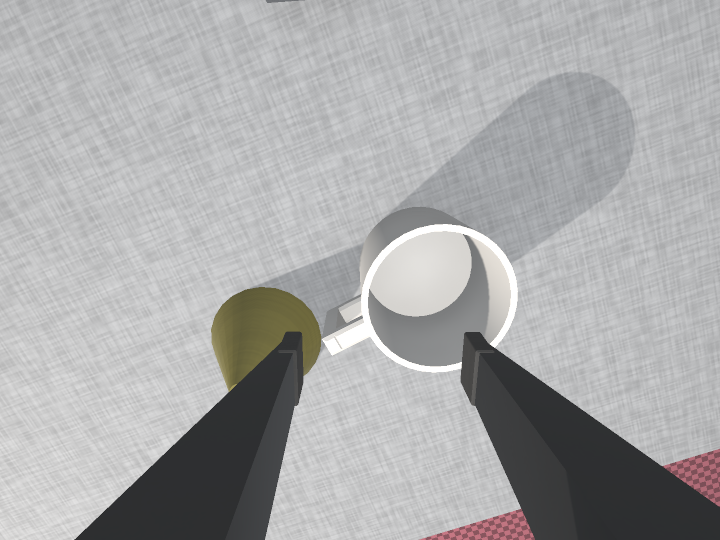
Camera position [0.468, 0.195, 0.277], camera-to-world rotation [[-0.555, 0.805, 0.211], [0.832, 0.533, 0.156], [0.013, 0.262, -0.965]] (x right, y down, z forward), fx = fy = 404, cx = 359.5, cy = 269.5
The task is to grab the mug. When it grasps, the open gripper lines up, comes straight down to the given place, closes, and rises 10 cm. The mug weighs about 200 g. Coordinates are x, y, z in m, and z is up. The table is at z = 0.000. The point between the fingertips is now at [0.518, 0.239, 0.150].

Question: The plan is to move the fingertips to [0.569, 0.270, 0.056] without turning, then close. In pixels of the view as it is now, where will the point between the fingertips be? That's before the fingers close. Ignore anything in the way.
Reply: [365, 373]

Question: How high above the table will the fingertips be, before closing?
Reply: 0.056 m

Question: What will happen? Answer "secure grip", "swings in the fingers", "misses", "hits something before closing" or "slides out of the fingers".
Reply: misses

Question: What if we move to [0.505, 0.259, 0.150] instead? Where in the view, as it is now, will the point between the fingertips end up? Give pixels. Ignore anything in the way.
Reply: [448, 357]

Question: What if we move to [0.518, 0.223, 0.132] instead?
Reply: [345, 314]
